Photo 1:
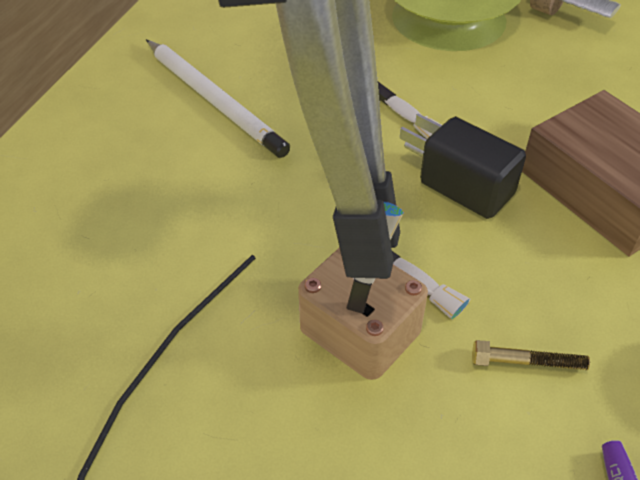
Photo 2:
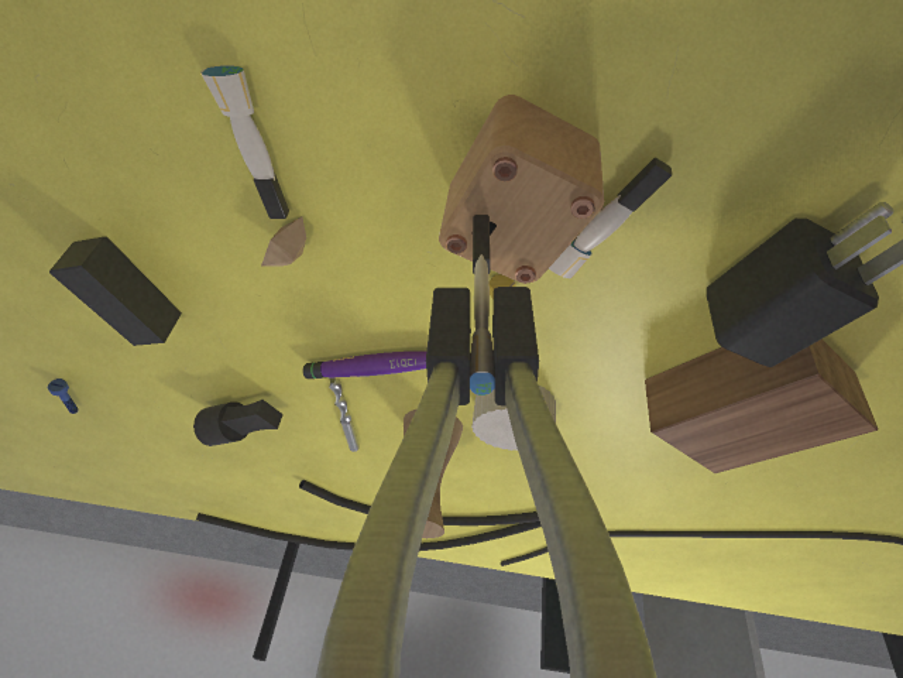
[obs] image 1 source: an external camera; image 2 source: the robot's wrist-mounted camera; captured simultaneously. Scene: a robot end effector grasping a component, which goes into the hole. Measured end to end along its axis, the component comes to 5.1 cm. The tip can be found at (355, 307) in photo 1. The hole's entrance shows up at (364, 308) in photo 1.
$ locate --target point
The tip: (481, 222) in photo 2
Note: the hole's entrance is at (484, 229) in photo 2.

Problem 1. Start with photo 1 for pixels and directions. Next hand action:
Tilt the component's rear end 8° left and 4° towards the camera, pivoting on its tip. Turn it 27° clockwise, as seen from its rear end. Move the component 3.2 mm right. Then push it straight in.
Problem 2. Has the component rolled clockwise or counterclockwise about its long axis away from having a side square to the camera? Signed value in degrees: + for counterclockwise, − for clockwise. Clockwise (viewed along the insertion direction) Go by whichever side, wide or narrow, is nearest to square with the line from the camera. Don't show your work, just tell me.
+1
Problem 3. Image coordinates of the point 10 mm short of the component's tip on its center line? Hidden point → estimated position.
(360, 289)
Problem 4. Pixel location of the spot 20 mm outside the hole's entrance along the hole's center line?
(366, 274)
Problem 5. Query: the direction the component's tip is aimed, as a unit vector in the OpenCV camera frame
[-0.14, 0.69, 0.71]
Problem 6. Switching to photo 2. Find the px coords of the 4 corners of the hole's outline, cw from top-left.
(481, 217), (497, 224), (486, 241), (470, 234)
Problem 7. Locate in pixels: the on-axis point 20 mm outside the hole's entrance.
(477, 278)
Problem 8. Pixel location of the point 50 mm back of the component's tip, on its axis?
(482, 381)
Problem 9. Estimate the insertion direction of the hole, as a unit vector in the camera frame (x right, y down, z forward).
[0.13, -0.78, 0.61]
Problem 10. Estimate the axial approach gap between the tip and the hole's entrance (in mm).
0.7 mm
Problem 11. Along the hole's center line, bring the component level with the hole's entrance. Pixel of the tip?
(481, 221)
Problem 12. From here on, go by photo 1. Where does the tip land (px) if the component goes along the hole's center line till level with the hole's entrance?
(355, 308)
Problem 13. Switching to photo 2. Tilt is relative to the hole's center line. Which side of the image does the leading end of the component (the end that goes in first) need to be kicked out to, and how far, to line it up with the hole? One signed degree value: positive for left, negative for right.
-6°
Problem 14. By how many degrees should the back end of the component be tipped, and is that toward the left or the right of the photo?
6°, toward the left.
